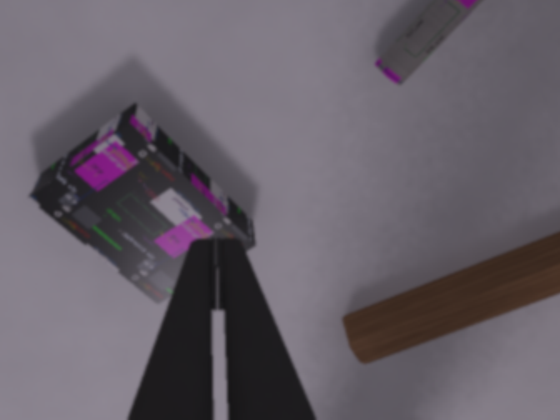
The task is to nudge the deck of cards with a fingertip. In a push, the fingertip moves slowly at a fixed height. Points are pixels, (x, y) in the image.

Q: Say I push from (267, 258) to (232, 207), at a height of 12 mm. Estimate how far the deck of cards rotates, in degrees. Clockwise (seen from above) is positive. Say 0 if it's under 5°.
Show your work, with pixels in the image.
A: In the image, it goes mostly up.
The center of mass is at (147, 210).
The push's line passes right of the center of mass.
Pushing up, right of the center of mass, turns it counterclockwise.
Answer: -18
